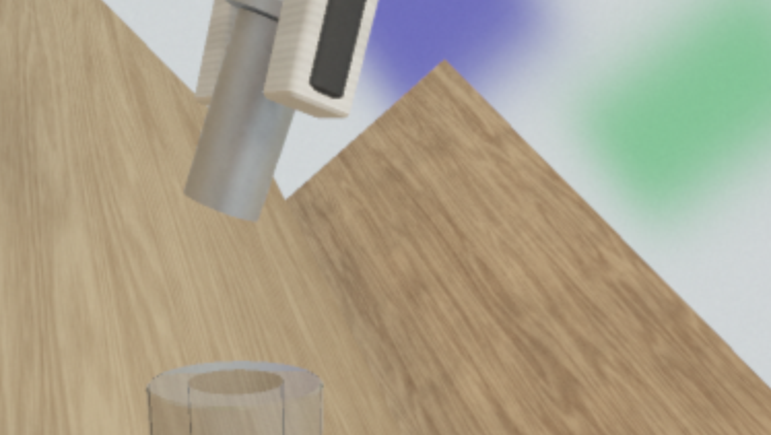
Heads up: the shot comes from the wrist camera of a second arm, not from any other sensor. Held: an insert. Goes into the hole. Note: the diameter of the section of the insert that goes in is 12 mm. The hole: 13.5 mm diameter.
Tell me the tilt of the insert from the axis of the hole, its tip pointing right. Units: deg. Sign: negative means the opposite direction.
-20
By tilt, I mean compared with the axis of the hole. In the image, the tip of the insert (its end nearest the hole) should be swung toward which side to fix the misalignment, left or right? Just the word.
right
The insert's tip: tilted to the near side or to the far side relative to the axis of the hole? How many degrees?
7° to the far side
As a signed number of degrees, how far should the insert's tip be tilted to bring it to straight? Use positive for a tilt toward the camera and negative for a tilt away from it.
+7°
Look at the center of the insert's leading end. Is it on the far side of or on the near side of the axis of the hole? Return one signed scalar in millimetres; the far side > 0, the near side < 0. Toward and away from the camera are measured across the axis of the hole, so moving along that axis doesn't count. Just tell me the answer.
17.3
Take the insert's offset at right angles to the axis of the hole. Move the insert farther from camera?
No
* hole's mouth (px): (236, 381)
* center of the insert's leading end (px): (221, 206)
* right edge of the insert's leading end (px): (258, 219)
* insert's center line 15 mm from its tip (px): (252, 107)
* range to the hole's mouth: 10.4 cm
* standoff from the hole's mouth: 23.2 mm
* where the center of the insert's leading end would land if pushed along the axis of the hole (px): (226, 353)
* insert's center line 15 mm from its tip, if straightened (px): (217, 100)
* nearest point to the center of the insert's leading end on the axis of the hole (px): (230, 210)
